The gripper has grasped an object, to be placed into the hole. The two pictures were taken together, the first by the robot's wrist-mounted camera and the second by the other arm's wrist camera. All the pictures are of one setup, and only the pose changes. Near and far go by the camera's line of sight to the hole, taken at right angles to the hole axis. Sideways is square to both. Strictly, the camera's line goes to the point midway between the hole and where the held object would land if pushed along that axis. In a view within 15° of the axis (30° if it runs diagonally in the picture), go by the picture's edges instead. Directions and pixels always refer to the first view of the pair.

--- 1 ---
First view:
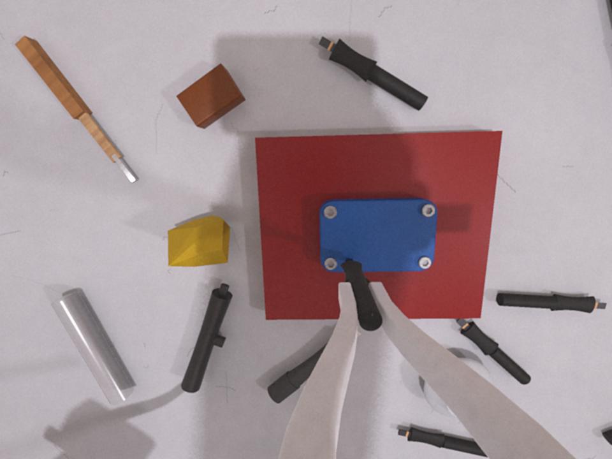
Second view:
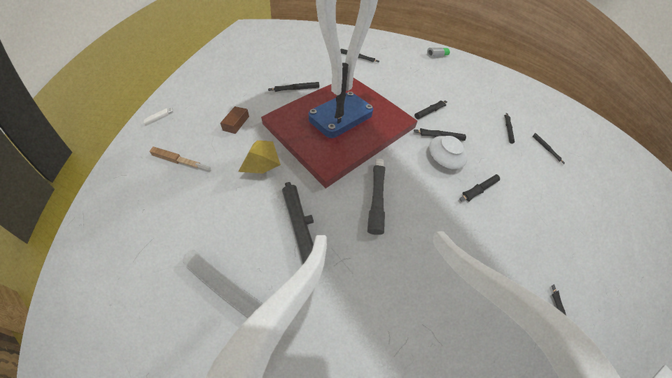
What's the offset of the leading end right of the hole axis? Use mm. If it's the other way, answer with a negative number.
0.1
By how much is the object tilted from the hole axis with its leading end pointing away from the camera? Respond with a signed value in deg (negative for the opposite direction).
0
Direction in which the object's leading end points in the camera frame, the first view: [0.03, -0.22, 0.97]

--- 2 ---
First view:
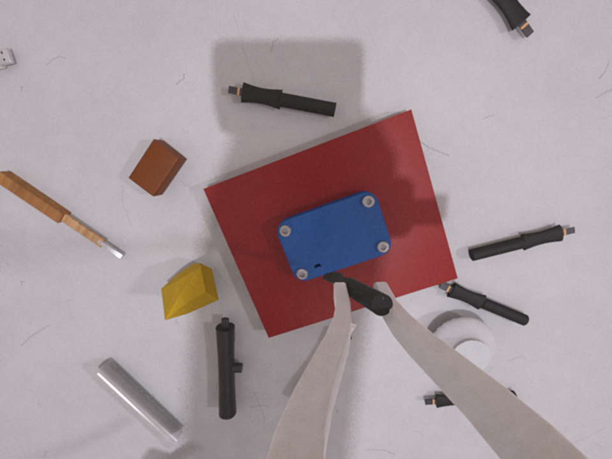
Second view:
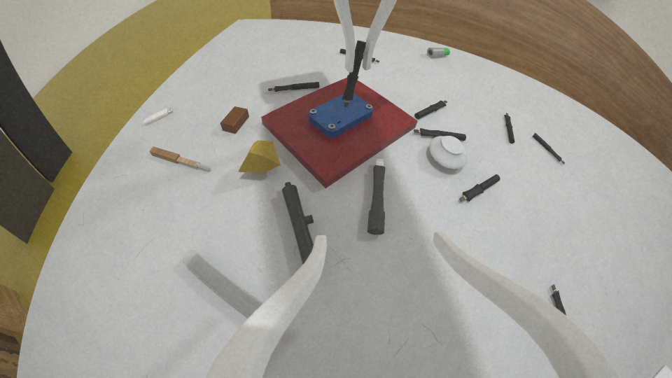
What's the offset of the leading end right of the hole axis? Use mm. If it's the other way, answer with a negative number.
5.9
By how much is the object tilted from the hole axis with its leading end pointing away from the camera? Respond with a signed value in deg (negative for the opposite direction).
11
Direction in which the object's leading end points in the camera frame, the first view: [-0.21, -0.02, 0.98]

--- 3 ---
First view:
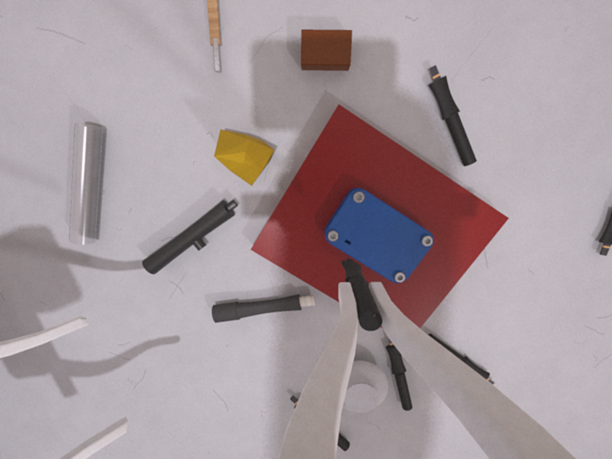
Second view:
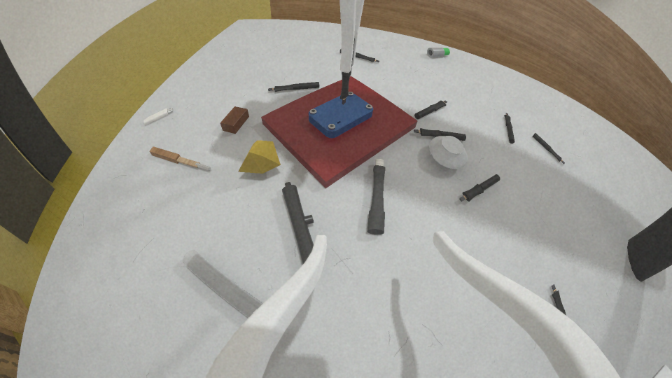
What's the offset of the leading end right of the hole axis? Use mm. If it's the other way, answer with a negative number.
-2.8
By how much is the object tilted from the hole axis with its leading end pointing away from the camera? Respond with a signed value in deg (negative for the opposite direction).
0
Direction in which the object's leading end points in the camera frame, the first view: [0.03, -0.22, 0.97]

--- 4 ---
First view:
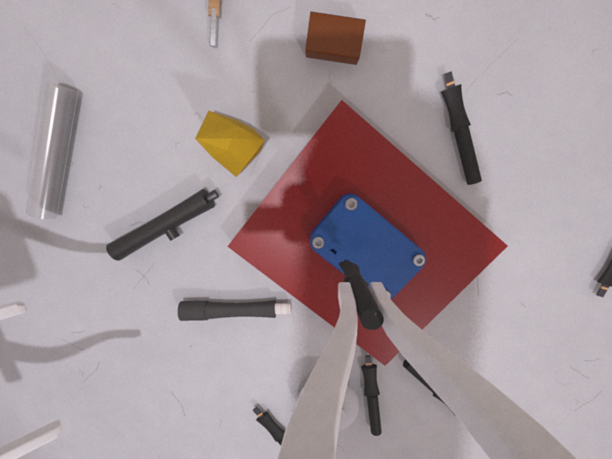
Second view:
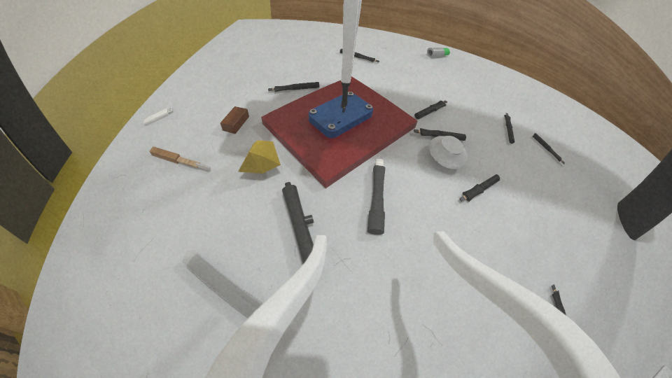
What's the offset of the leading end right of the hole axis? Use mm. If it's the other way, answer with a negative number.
5.6
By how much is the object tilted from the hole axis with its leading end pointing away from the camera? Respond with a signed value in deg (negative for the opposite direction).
1
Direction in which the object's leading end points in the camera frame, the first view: [0.00, -0.21, 0.98]

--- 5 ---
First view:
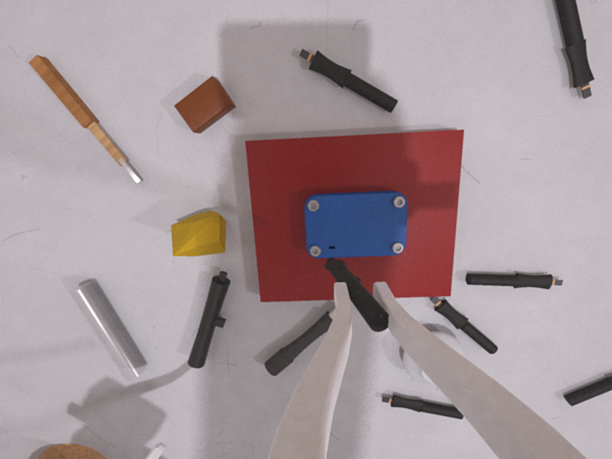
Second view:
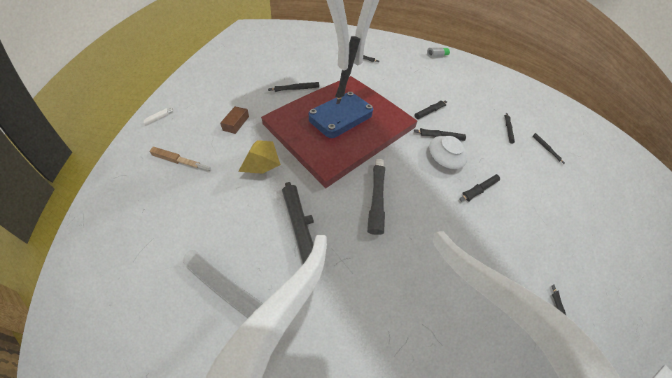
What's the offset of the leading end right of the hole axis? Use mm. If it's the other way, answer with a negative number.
-2.1
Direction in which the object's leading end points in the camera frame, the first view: [-0.19, -0.24, 0.95]

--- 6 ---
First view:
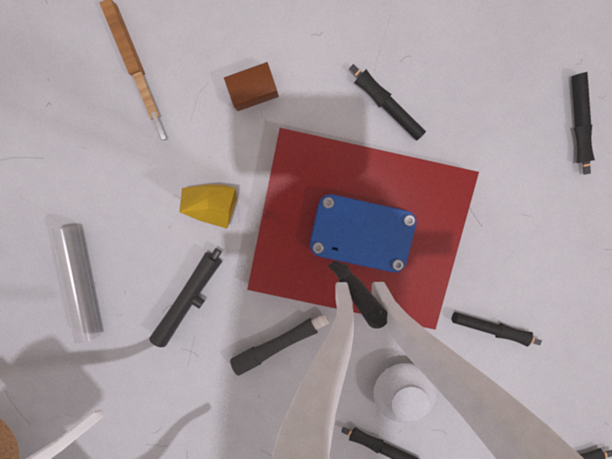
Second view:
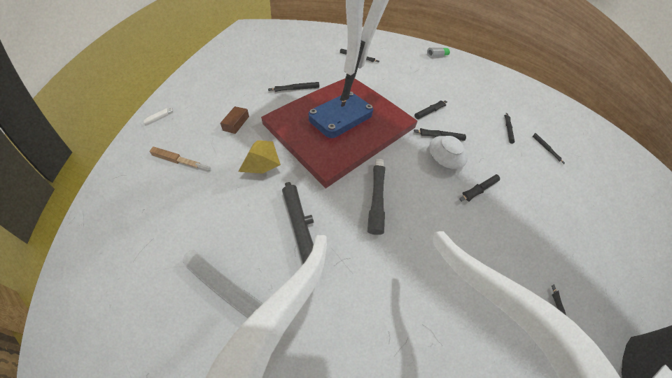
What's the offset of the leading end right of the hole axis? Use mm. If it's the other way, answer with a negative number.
-1.8
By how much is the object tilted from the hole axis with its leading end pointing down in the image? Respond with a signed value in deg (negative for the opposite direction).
-5
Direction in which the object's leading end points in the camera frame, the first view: [-0.13, -0.19, 0.97]
